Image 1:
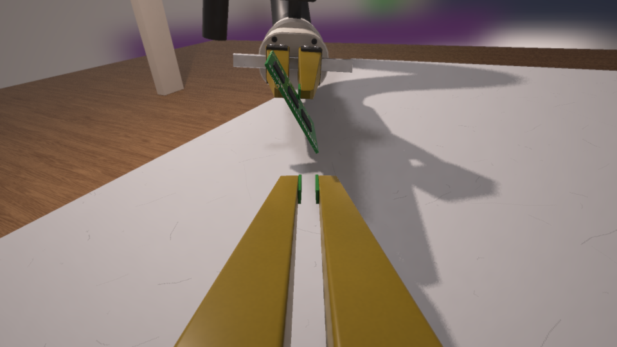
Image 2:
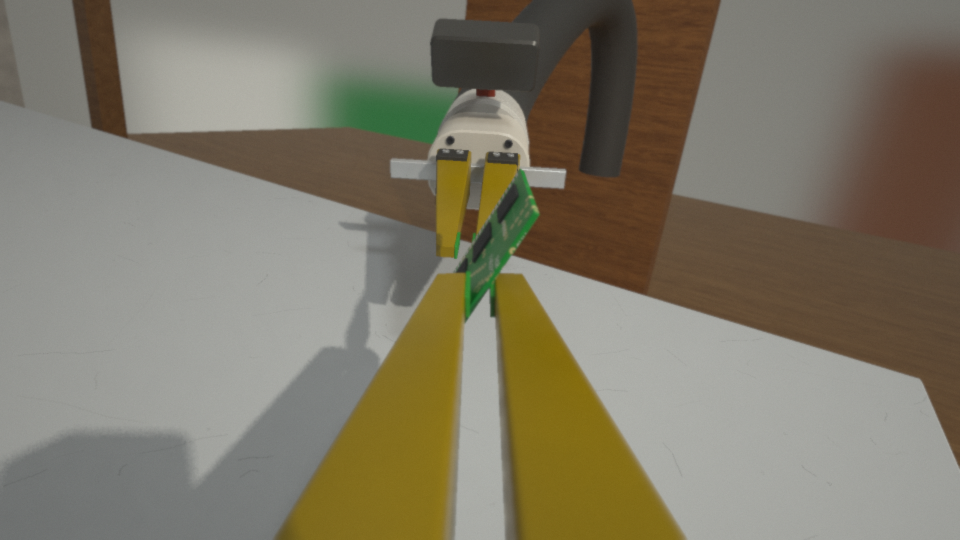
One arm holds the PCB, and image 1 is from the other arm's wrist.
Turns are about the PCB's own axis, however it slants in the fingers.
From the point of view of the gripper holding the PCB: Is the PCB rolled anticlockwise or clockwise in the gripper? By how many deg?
Clockwise, 31°
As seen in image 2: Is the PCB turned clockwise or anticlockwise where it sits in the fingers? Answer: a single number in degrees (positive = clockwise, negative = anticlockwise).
31
